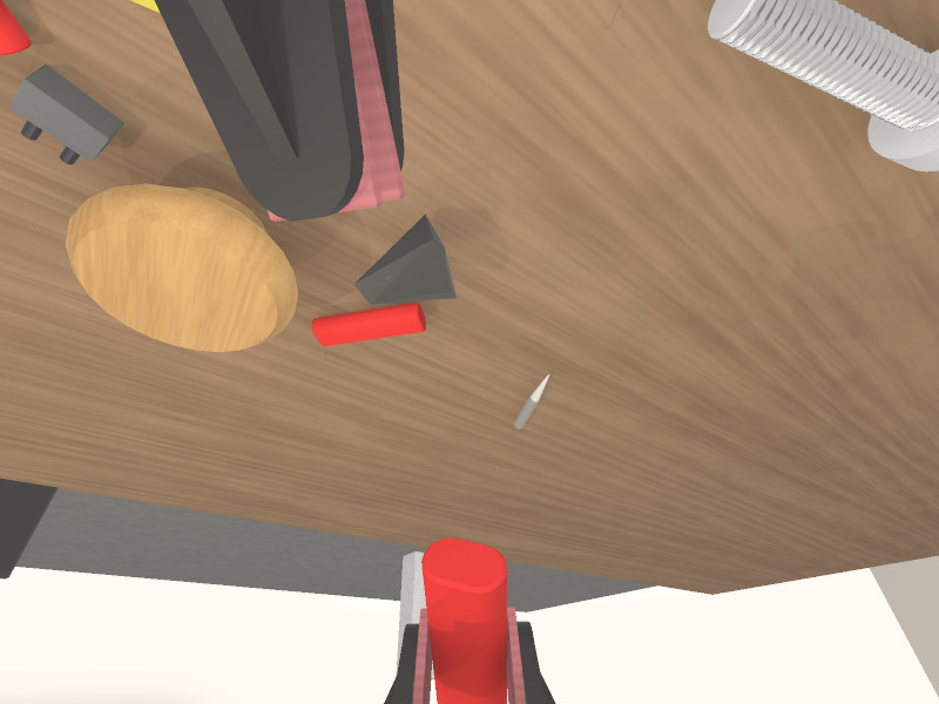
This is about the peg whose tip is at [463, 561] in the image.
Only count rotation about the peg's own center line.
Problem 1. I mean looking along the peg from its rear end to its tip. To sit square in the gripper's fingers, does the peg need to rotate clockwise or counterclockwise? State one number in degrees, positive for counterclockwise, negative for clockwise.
-19
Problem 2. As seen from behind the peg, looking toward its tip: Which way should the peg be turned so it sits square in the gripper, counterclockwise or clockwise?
Clockwise
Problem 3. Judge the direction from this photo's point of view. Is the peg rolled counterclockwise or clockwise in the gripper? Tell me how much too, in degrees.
Clockwise, 19 deg
